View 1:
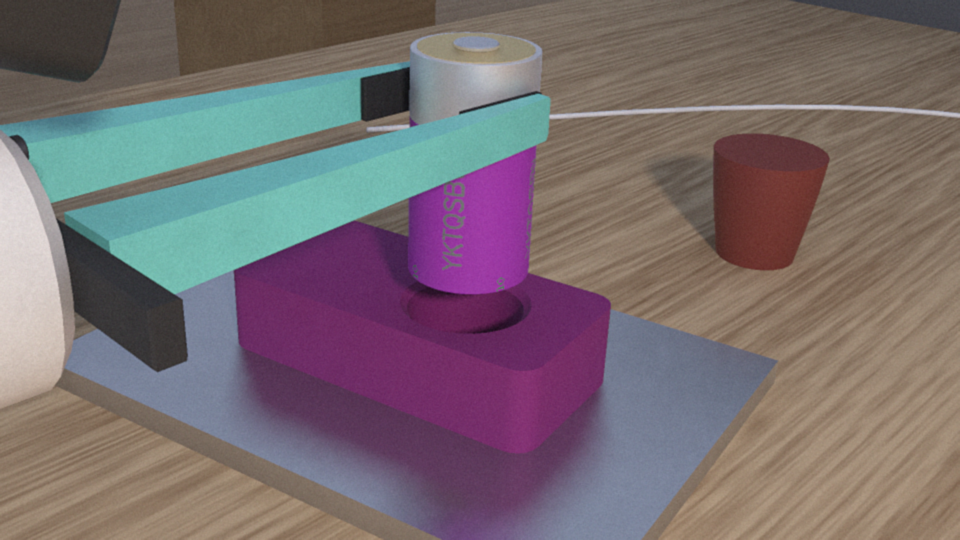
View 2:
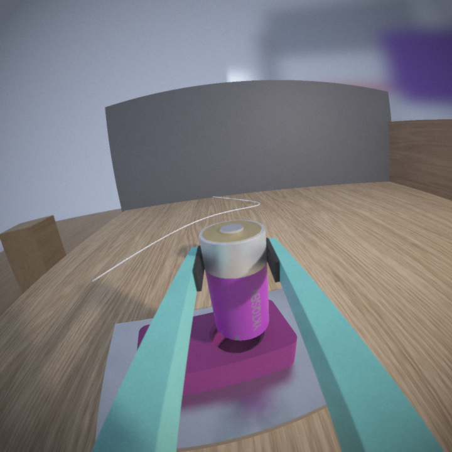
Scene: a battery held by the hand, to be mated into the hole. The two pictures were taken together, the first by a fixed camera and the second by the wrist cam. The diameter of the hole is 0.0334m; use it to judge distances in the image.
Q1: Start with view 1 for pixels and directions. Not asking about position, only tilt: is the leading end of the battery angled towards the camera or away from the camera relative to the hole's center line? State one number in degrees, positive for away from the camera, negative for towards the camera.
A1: 0

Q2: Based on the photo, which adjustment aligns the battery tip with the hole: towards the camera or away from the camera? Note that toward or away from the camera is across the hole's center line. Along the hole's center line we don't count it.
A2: away

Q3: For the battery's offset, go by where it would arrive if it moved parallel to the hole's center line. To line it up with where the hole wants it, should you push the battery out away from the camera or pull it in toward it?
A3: Push out
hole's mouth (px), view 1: (465, 301)
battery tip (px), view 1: (468, 267)
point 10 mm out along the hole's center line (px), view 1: (467, 269)
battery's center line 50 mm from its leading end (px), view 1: (474, 89)
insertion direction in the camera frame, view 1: [-0.04, 0.90, 0.43]
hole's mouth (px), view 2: (236, 332)
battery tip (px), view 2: (242, 321)
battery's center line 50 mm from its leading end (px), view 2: (234, 250)
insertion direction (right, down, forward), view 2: [0.11, 0.93, 0.34]
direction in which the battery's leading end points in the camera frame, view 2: [0.11, 0.93, 0.34]
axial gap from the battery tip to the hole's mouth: 13.7 mm
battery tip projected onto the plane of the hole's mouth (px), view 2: (244, 335)
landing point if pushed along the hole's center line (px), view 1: (466, 311)
